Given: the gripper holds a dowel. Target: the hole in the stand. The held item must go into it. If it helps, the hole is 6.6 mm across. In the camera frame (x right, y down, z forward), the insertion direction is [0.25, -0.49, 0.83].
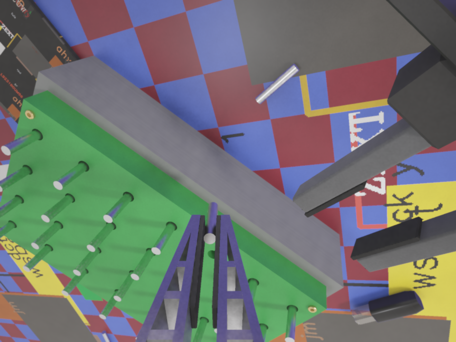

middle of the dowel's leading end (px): [213, 206]
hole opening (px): [213, 254]
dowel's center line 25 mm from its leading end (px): [210, 233]
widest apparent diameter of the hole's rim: 12 px
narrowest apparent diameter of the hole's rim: 8 px
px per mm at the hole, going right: 1.8
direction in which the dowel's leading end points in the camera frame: [0.00, -0.33, 0.95]
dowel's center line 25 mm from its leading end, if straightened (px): [195, 242]

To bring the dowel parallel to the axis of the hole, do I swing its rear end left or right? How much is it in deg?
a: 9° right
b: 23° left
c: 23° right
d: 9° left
d

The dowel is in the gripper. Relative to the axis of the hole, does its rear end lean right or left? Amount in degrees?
right, 9°

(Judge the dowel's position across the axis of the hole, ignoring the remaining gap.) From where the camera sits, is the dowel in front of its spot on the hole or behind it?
in front

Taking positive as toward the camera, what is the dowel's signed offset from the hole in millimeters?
+36.3 mm

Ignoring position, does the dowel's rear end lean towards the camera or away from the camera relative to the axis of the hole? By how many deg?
towards, 16°

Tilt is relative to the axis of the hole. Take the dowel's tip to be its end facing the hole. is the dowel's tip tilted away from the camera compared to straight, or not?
yes
